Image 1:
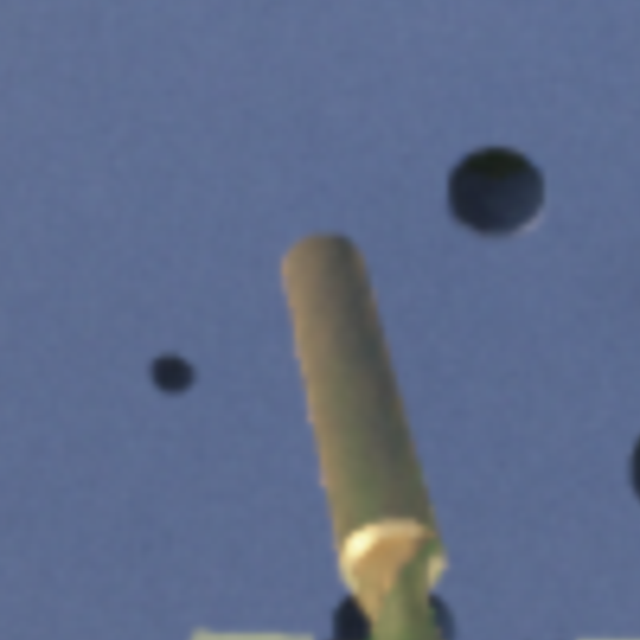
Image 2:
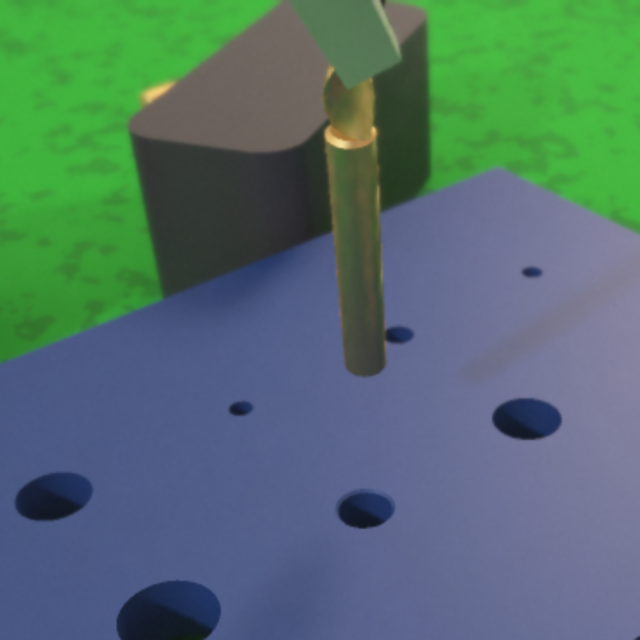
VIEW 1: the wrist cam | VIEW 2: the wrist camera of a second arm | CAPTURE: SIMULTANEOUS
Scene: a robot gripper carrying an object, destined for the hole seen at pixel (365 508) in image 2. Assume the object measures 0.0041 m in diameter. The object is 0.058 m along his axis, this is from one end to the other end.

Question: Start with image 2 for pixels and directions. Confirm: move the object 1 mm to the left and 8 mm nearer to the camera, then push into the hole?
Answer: No. Tilt the object's rear end 10° further from the camera, pivoting on its leading end. Then make that move, and push it straight in.
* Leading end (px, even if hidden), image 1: [323, 264]
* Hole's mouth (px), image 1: [495, 193]
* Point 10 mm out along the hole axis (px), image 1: [495, 280]
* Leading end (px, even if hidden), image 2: [365, 365]
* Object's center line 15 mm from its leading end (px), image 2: [357, 240]
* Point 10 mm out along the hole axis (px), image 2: [358, 426]
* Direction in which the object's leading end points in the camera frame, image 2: [-0.02, 0.61, 0.79]
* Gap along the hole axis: 11 mm
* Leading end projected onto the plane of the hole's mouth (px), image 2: [372, 453]
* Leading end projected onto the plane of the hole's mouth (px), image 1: [339, 170]
